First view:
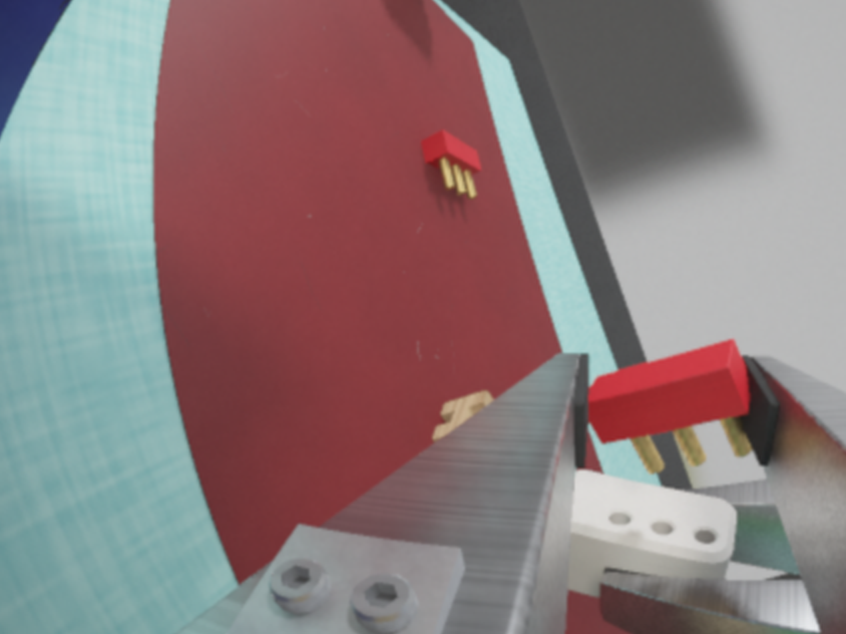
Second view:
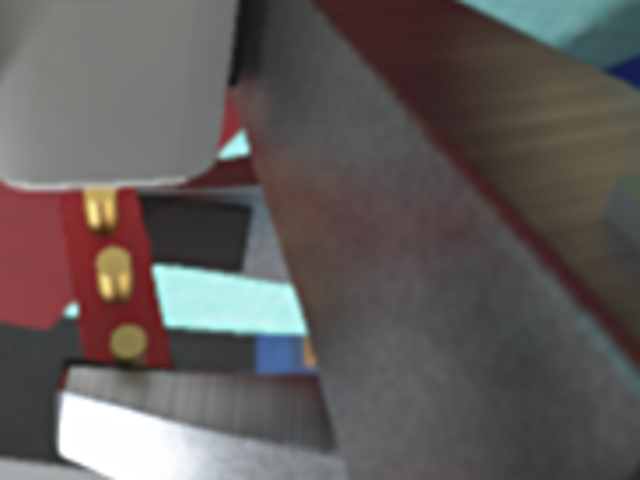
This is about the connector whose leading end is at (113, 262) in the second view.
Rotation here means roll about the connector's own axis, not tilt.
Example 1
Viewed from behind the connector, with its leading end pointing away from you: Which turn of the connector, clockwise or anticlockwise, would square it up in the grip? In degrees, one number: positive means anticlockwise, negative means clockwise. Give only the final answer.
19
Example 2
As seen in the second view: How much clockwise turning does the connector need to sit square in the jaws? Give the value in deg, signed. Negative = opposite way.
19
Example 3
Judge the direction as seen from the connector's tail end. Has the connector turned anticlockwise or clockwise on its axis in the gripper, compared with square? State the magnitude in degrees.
Clockwise, 19°
